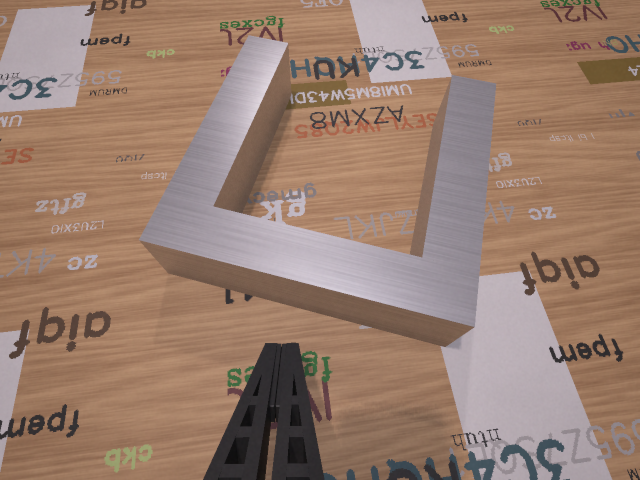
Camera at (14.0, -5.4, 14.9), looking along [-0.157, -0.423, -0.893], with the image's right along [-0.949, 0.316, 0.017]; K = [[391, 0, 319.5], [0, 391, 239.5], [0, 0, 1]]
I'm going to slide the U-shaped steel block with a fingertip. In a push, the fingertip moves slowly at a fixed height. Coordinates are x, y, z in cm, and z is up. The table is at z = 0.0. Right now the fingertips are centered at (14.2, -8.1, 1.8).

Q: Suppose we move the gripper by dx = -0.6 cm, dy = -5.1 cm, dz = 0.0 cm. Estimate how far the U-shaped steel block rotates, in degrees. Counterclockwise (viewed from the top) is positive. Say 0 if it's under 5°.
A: -15

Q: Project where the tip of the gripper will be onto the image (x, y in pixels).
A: (261, 217)

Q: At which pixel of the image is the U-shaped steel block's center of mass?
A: (330, 197)

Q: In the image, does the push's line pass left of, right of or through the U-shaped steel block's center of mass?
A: Left of it

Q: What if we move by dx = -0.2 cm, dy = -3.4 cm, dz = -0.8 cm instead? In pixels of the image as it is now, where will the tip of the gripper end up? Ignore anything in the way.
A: (264, 266)
